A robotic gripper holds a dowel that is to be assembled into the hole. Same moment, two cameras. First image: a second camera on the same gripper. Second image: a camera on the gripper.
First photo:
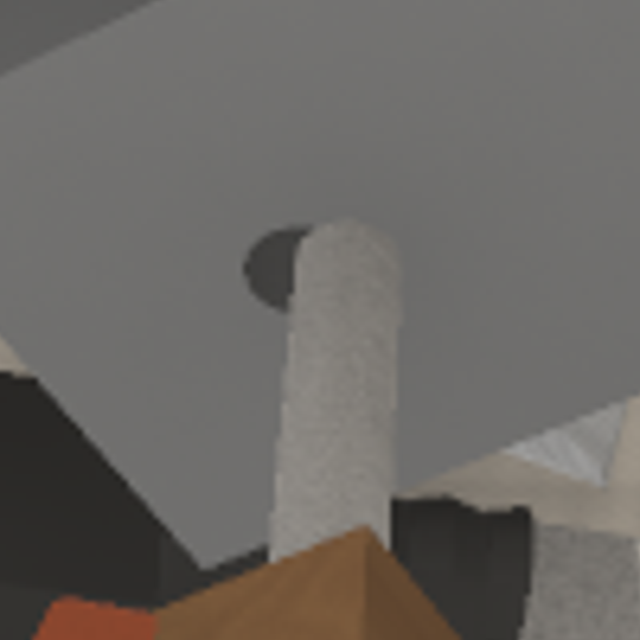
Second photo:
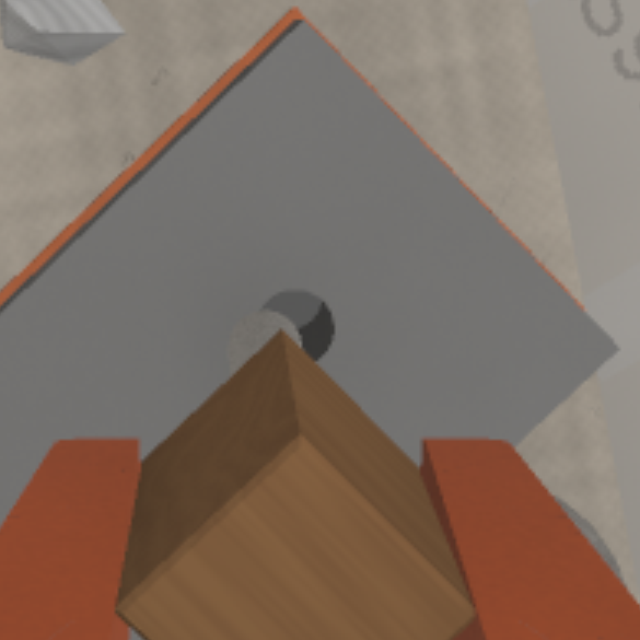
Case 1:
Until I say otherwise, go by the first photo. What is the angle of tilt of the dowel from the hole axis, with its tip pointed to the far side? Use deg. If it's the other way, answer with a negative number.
1
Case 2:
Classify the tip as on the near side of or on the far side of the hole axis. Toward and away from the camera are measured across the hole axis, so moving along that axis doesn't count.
near side
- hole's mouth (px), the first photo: [300, 271]
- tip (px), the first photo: [348, 262]
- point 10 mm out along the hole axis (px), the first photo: [293, 354]
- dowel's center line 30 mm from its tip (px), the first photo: [331, 529]
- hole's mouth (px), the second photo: [294, 328]
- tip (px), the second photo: [265, 346]
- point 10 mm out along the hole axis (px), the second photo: [299, 348]
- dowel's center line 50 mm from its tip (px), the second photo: [283, 501]
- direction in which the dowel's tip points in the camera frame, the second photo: [0.00, -0.11, 0.99]
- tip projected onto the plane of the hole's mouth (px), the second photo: [264, 345]
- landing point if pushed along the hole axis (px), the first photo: [348, 261]
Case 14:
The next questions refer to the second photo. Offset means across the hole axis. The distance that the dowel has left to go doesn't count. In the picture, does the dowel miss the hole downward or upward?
It misses downward in the picture.
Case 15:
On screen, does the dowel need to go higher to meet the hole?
Yes
